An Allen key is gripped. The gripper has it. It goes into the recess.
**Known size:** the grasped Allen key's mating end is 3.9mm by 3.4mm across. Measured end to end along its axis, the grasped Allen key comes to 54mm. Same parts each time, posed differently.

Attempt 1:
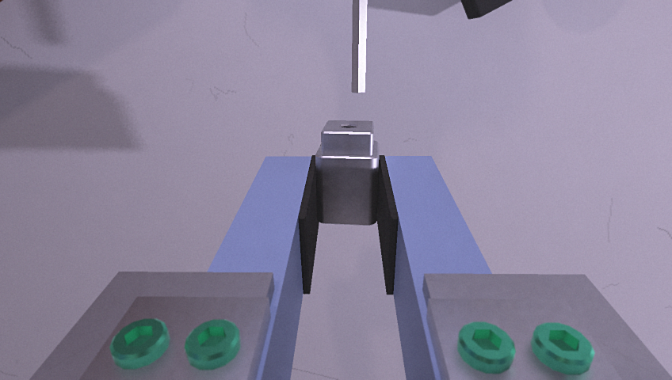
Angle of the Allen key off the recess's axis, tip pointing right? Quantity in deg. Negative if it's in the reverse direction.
0
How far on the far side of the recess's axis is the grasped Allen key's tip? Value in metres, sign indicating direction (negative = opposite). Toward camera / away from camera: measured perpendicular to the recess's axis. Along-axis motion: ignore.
0.0022
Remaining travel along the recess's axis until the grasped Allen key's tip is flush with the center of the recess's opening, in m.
0.0080 m

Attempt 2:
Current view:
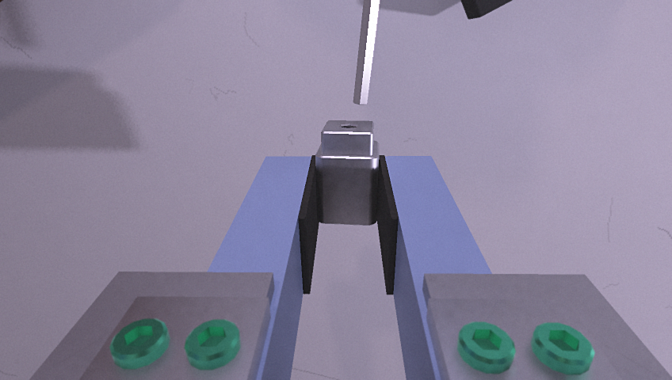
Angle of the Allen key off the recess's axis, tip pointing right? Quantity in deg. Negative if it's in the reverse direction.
-5
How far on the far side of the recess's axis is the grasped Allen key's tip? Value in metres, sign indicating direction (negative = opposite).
-0.0024
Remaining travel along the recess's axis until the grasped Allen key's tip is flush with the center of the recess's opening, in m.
0.0061 m

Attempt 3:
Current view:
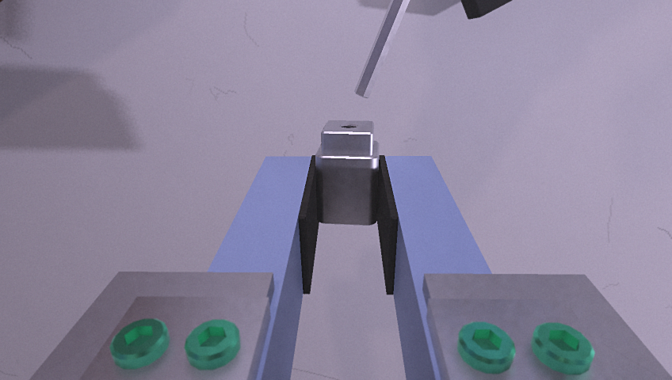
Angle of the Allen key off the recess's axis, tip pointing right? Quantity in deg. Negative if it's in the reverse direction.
-22
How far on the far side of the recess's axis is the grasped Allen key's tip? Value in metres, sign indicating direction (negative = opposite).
-0.0044
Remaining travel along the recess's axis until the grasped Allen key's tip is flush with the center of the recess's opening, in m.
0.0083 m

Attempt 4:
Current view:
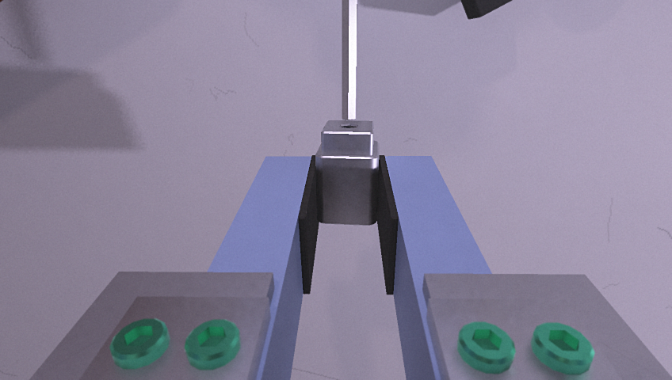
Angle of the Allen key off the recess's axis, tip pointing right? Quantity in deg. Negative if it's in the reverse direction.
0
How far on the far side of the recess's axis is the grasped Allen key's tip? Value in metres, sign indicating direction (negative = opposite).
0.0000
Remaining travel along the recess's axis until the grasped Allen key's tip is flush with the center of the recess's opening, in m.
0.0018 m

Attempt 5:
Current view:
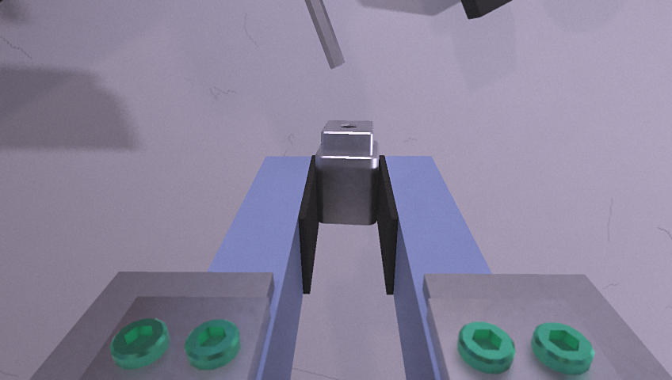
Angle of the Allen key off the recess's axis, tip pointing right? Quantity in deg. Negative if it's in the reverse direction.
21
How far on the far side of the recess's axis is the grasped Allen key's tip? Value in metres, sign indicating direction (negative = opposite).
-0.0002
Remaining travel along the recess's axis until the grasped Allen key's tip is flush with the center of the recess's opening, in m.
0.0144 m

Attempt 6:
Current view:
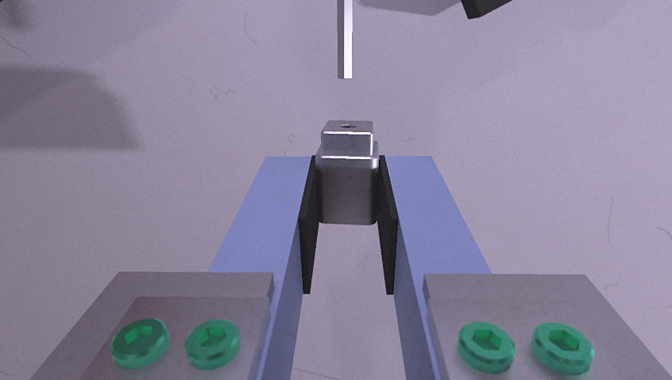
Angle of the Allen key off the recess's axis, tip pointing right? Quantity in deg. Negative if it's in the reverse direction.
0
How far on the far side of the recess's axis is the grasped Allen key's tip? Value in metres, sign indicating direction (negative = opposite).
-0.0008
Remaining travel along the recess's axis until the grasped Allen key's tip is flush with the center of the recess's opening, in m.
0.0117 m
